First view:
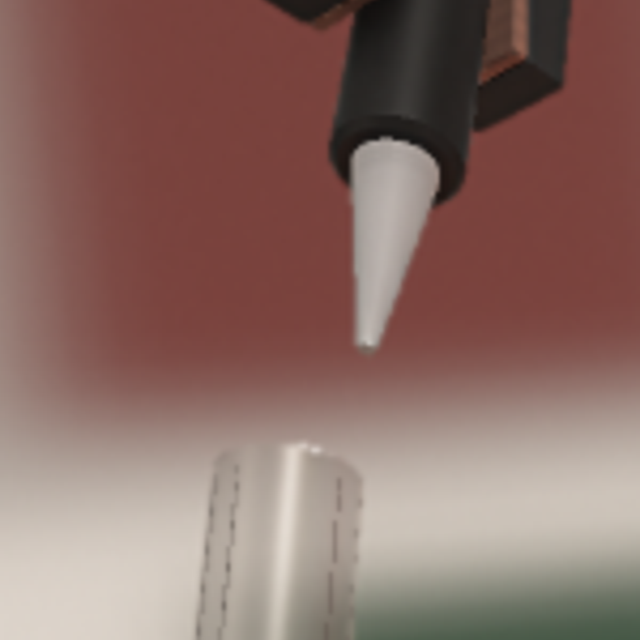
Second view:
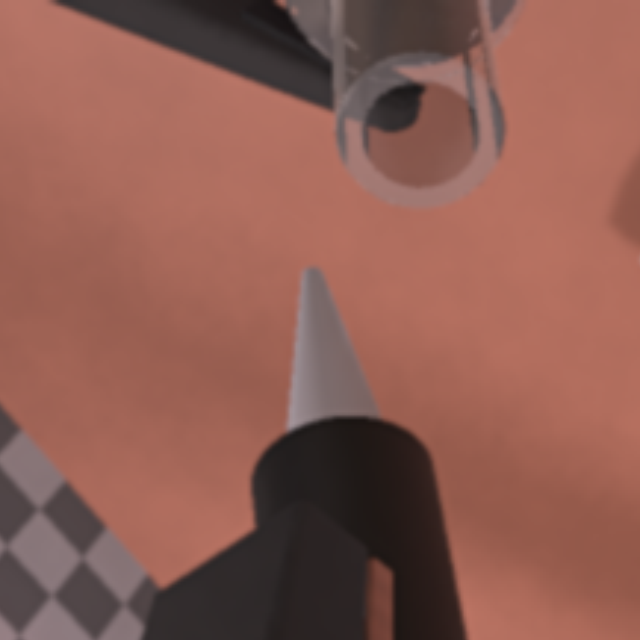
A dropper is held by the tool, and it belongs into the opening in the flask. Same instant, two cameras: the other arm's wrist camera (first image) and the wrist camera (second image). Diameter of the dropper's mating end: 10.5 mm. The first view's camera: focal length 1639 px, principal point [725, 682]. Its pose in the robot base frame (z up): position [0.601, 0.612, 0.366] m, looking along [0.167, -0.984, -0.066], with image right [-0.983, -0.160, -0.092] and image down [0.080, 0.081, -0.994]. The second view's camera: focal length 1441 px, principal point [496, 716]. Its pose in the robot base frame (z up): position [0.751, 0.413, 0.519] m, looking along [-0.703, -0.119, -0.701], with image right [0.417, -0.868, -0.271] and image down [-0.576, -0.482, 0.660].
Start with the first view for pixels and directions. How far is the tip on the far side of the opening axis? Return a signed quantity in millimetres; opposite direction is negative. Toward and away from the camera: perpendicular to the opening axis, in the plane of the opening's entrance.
-11.7

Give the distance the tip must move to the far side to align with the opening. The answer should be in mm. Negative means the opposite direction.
+11.7

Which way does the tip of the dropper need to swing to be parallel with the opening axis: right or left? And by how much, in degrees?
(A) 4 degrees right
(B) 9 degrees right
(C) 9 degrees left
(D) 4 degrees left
A

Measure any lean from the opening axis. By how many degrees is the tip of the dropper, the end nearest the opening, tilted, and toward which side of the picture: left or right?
4° to the left

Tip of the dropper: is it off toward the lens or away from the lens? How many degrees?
Toward the lens, 5°

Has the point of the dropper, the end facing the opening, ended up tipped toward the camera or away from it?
Toward the camera
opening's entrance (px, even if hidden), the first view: [289, 474]
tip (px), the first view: [366, 349]
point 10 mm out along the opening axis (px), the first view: [296, 398]
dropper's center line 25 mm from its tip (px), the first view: [395, 177]
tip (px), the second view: [312, 275]
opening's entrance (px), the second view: [420, 136]
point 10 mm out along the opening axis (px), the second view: [426, 196]
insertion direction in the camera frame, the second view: [-0.08, -0.81, 0.58]
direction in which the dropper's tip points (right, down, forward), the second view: [-0.17, -0.84, 0.52]
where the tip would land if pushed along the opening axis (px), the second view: [311, 207]
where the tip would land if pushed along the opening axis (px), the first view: [359, 437]

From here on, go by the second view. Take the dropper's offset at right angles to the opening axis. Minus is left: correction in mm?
11.4 mm
